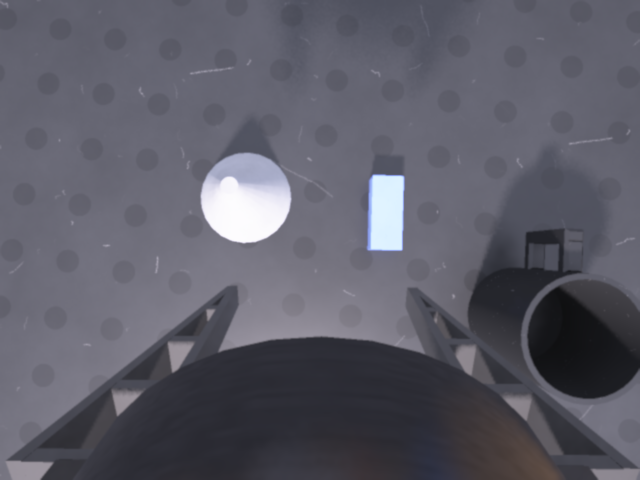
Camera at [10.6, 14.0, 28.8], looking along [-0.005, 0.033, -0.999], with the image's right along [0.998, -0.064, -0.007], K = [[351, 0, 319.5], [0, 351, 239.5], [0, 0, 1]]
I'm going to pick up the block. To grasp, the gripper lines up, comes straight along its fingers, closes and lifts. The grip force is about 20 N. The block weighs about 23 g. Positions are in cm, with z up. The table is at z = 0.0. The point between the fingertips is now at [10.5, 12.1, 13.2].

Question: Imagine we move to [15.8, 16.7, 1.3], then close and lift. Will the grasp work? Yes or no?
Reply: Yes

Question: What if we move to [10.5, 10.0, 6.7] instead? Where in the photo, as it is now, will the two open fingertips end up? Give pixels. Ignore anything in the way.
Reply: [265, 314] and [383, 315]

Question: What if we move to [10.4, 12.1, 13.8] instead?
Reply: [233, 297] and [407, 298]
